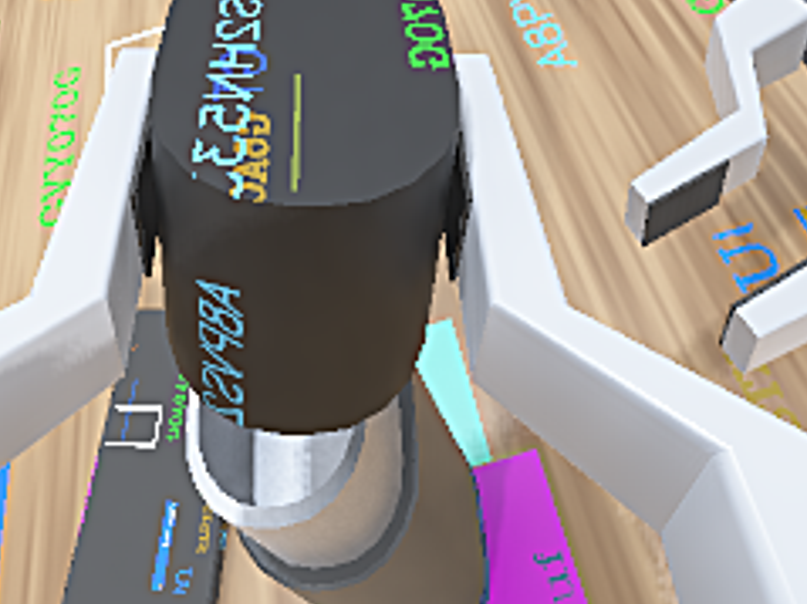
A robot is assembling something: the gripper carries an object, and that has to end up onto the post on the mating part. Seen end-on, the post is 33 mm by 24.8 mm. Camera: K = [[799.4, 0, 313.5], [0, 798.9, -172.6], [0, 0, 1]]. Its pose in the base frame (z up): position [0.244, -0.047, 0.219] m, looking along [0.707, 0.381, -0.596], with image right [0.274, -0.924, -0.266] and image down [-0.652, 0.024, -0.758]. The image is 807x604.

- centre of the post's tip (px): x=276, y=370
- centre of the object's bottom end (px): x=298, y=259
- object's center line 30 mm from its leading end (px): x=305, y=72
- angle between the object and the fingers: 96 deg
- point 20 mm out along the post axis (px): x=228, y=311
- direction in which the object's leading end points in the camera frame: [-0.03, 0.89, 0.45]
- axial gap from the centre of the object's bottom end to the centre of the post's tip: 23 mm
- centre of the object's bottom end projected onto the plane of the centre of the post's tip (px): x=344, y=331
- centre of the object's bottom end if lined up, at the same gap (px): x=220, y=302

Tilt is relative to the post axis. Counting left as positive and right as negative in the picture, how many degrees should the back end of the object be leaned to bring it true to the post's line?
17°

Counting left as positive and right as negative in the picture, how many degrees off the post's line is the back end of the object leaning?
-17°

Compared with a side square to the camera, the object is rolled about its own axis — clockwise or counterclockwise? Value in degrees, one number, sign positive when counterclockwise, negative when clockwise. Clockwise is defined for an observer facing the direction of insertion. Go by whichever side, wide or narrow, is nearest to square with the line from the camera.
1

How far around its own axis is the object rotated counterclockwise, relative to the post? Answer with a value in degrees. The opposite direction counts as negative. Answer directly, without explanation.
1

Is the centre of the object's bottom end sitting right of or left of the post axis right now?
right

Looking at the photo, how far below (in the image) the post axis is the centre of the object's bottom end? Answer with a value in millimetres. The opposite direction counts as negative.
-4

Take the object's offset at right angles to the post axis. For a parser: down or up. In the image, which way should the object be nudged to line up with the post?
down

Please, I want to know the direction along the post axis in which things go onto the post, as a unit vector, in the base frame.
[0.00, 0.00, -1.00]

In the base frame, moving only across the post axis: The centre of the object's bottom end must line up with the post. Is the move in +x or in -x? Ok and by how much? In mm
-x, 6 mm

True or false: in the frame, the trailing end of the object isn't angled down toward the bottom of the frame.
True

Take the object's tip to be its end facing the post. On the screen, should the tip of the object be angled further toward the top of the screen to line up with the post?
Yes

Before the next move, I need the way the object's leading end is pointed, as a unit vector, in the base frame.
[-0.28, 0.22, -0.93]
